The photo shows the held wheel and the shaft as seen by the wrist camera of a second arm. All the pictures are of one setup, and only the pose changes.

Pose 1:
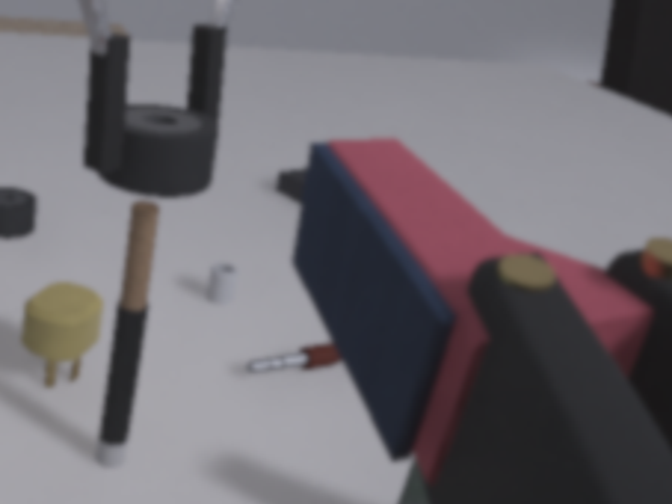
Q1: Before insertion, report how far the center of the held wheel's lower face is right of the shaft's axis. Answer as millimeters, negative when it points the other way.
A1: +1.5
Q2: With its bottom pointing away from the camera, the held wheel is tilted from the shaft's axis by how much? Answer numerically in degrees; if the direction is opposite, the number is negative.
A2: +1
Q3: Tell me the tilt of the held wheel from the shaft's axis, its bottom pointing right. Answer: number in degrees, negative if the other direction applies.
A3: -1
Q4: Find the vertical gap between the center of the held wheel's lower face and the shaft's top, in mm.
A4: 10.1

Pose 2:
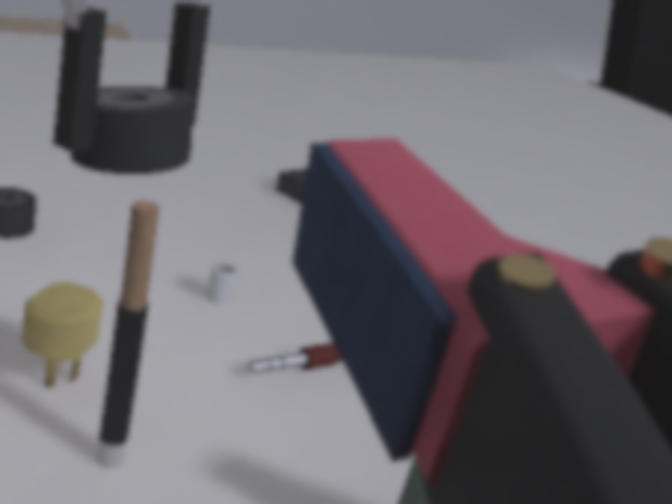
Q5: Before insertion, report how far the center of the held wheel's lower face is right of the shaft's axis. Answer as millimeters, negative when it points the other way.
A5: -6.7
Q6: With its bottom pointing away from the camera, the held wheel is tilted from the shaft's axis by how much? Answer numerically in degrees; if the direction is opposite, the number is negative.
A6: -2
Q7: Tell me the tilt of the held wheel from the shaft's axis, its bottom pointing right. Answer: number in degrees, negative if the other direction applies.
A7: +5
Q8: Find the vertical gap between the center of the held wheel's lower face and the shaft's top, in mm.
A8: 18.6

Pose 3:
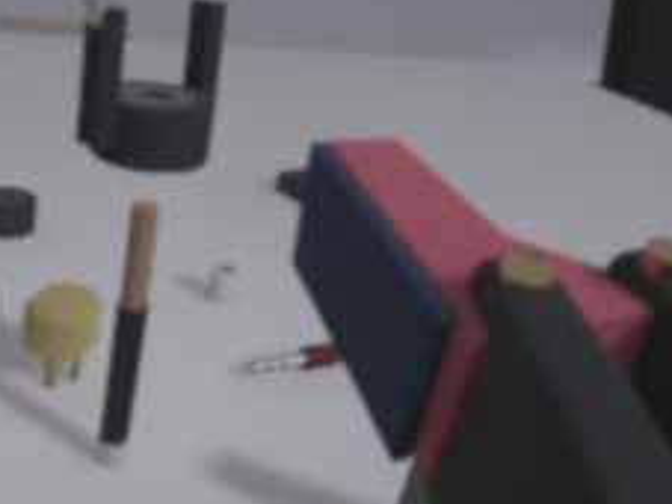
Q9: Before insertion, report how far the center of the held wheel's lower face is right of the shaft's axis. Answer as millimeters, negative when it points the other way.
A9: -0.9
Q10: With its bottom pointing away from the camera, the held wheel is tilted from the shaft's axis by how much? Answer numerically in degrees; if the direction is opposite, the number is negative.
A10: 0
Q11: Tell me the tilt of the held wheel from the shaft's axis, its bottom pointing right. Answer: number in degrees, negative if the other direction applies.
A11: 0
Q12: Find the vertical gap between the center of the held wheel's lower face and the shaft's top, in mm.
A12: 19.2

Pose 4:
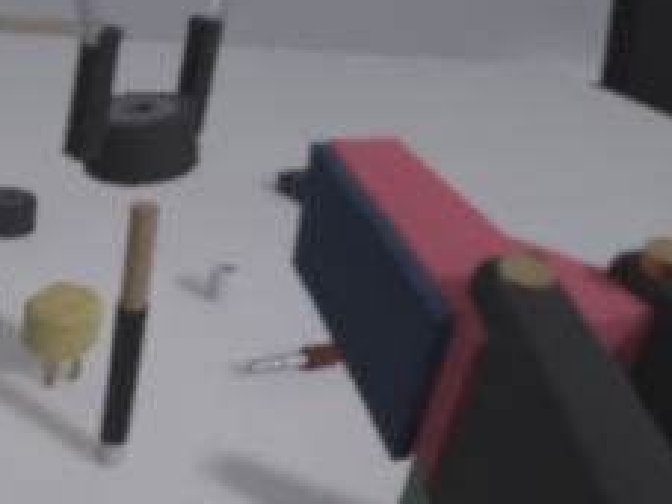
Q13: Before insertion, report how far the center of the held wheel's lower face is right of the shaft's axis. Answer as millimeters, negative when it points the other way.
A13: -3.0
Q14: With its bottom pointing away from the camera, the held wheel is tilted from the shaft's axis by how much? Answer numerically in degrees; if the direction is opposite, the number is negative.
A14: +3
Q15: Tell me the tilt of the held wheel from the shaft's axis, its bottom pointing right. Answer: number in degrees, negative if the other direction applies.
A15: +9
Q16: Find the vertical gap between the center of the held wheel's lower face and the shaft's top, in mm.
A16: 13.3

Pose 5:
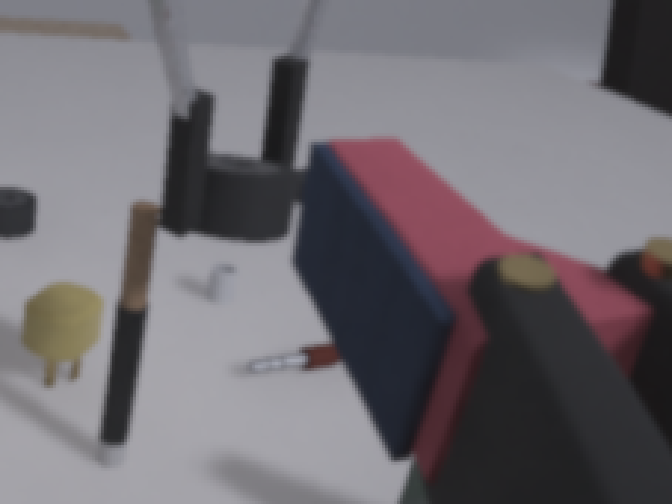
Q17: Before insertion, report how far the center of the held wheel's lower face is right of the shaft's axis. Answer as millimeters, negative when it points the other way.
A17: +27.4
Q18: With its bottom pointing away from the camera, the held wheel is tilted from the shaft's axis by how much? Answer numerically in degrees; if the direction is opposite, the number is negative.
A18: -9
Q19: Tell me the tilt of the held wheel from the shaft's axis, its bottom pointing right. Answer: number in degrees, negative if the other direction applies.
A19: -1
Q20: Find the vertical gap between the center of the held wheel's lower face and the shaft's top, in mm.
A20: 3.1

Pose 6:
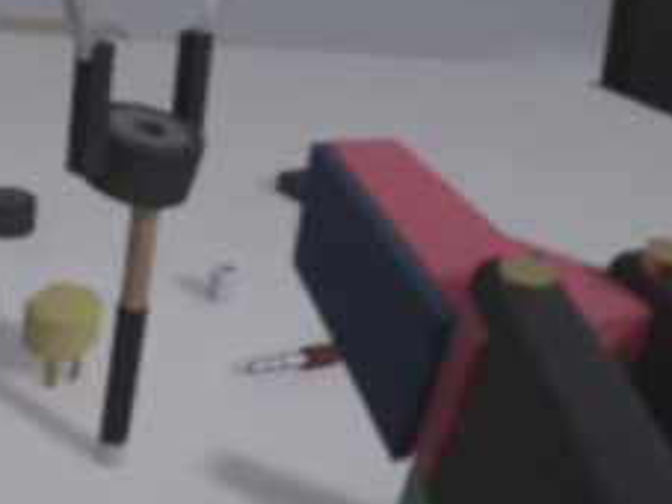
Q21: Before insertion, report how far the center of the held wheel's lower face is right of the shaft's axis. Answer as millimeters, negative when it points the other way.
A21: -5.2
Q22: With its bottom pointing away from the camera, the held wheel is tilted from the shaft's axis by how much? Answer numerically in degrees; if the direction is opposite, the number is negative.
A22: +7
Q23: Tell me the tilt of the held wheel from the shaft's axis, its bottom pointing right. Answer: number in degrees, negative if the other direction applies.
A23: -10
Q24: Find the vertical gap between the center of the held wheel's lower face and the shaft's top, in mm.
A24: 7.7

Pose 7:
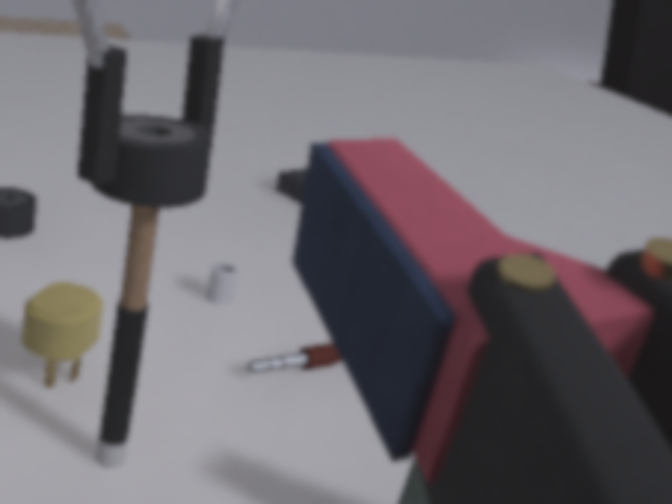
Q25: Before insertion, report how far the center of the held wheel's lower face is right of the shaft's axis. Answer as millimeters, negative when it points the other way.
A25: 0.0
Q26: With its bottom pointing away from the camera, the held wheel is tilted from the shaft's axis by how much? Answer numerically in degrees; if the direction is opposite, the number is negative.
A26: 0
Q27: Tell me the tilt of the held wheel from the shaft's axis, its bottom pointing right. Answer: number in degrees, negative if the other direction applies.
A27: 0
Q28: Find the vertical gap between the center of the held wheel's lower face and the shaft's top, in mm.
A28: 6.4

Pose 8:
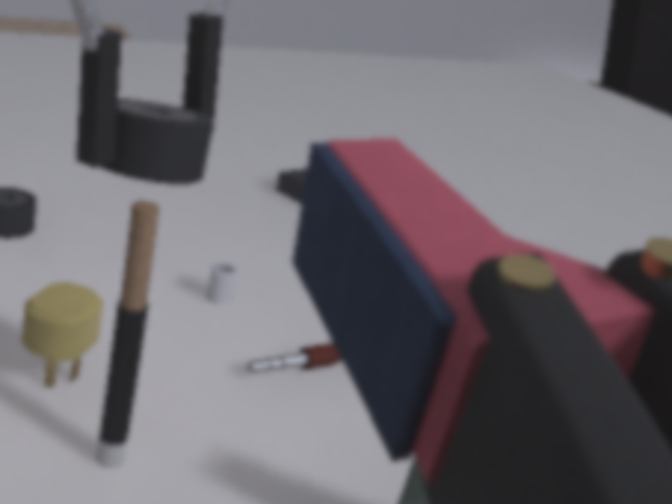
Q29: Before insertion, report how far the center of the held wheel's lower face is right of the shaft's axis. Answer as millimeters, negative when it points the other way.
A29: -1.4
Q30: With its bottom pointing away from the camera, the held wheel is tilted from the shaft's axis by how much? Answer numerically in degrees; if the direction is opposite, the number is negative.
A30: -6
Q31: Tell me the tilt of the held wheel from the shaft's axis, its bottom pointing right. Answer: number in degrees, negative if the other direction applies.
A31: -4
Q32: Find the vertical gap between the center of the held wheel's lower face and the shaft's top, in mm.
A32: 12.6
